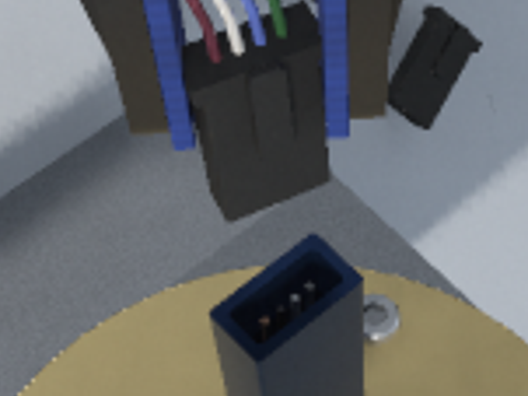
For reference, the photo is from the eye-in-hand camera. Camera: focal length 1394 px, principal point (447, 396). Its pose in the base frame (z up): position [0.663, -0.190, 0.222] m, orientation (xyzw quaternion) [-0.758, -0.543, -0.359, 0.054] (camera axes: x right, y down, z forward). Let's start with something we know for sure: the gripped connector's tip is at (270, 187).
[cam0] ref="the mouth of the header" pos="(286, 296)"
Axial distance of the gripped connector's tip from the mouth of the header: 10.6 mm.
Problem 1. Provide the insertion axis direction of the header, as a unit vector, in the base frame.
[0.80, 0.21, -0.56]
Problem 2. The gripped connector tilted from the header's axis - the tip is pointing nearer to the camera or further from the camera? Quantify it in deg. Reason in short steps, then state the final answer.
If it were straight, the gripped connector would be seen about 35° from end-on
It's seen about 36° from end-on
Its rear end leans 36 - 35 = 1° further from the camera, so its tip points nearer to the camera
Answer: nearer, 1°
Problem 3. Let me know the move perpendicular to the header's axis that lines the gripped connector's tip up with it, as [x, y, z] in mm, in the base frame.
[3.6, -2.4, 4.3]
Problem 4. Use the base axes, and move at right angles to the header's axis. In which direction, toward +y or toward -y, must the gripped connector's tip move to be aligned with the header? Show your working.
Move to the right ≈ 0.3 mm, along [0.11, 0.87, 0.48]
Move further from the camera ≈ -6.1 mm, along [-0.58, 0.45, -0.68]
y: 0.3 × 0.87 + -6.1 × 0.45 = -2.5 mm
Answer: -y
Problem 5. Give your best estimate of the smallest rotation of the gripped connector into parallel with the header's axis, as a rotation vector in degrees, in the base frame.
[-1, 2, 0]
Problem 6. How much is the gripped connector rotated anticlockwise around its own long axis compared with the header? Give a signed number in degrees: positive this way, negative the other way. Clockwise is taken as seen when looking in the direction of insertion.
-16
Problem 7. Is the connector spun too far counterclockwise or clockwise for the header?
Clockwise
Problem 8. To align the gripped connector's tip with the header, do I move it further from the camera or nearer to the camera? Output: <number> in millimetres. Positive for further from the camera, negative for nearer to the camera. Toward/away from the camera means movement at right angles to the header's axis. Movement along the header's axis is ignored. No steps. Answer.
-6.1
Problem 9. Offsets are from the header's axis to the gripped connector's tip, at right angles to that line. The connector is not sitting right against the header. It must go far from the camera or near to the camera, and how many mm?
Near to the camera, by 6.1 mm.
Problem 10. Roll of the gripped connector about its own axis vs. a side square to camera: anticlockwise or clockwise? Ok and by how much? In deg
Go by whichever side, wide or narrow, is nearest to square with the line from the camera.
anticlockwise, 18°
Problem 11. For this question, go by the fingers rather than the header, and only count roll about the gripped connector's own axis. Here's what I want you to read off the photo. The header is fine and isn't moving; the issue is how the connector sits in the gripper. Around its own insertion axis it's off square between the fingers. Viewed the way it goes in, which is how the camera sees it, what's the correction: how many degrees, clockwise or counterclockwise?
21 degrees clockwise
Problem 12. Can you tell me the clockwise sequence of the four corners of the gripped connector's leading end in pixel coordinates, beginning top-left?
(209, 191), (312, 149), (332, 183), (227, 226)
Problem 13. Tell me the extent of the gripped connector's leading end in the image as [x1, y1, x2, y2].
[209, 149, 332, 226]
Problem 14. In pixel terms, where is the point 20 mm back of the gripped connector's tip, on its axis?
(249, 45)
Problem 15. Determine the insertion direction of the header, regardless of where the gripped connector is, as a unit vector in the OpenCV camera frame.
[-0.05, 0.44, 0.90]
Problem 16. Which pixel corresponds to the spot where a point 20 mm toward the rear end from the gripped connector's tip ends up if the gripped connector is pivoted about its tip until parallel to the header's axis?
(255, 50)
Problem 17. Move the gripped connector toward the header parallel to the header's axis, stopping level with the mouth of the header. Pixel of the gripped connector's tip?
(277, 245)
